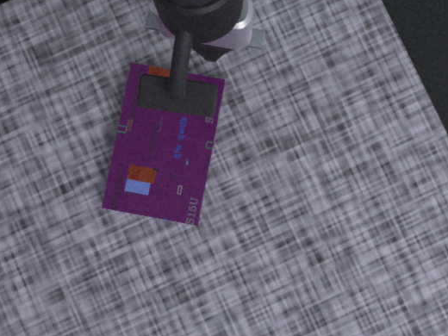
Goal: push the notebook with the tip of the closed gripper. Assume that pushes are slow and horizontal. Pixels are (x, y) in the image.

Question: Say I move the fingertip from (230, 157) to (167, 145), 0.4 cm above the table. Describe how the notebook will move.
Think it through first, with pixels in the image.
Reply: In the image, it goes mostly left.
The center of mass is at (164, 144).
The push's line passes through the center of mass.
Pushing left, through the center of mass, slides it with almost no turn.
Answer: It slides along with almost no turn.
